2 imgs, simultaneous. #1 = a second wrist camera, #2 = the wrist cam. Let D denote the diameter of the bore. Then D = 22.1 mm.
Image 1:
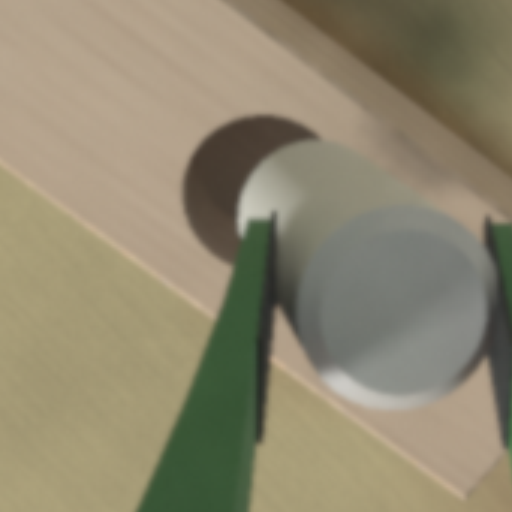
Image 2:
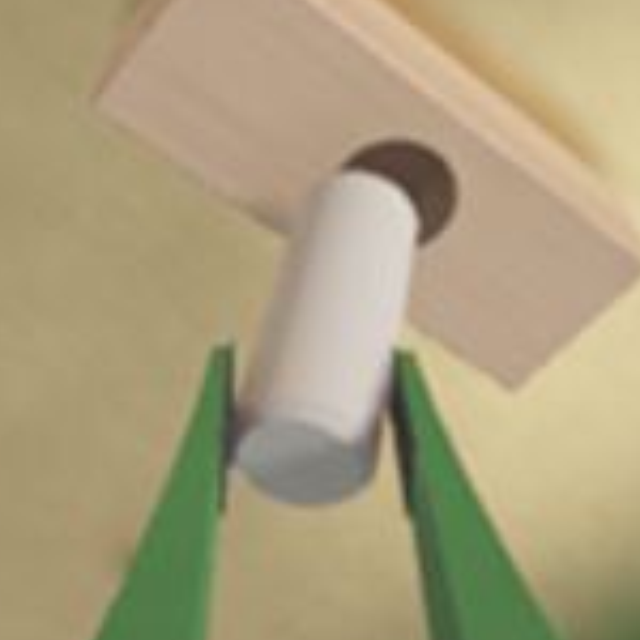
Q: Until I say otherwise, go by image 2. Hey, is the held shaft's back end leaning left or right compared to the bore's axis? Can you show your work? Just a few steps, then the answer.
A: Tip at (356, 217)
50 mm back along its center line: (306, 434)
If it were straight, that would be at (375, 407)
The difference has a component of 73.9 px left
At about 7.84 px/mm, that's 73.9 / 7.84 = 9.4 mm
Its back end leans asin(9.4 / 50) = 11° that way, so its tip points right
Answer: Left
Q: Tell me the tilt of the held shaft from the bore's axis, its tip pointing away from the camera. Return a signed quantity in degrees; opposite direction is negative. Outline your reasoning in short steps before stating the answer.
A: Tip at (356, 217)
50 mm back along its center line: (306, 434)
If it were straight, that would be at (375, 407)
The difference has a component of 23.9 px away from the camera
At about 6.16 px/mm, that's 23.9 / 6.16 = 3.9 mm
Its back end leans asin(3.9 / 50) = 4° that way, so its tip points towards the camera
Answer: -4
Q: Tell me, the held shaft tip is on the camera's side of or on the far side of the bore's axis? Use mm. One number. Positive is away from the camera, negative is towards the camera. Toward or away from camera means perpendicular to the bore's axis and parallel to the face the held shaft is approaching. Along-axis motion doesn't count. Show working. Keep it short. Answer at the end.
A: Image 2: tip at (356, 217), bore at (394, 198)
Image 1: tip at (312, 213), bore at (263, 194)
Let g be the gap along the axis, d the offset away from image 2's camera, and s the offset to the right in image 2
s ≈ -6.6 mm
In image 2 it looks 2.1 mm out along the axis: 0.47 g + 0.88 d + 0.03 s = 2.1
In image 1 it looks 1.2 mm out along the axis: 0.27 g - 0.9 d + 0.34 s = 1.2
Solving: g = 7.7 mm, d = -1.5 mm
Answer: -1.5
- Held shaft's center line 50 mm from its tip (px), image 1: (392, 300)
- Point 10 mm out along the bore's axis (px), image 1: (259, 215)
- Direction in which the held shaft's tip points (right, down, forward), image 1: [-0.20, -0.12, 0.97]
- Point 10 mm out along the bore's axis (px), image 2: (398, 226)
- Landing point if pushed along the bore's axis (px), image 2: (354, 195)
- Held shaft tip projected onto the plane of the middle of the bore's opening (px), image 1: (314, 197)
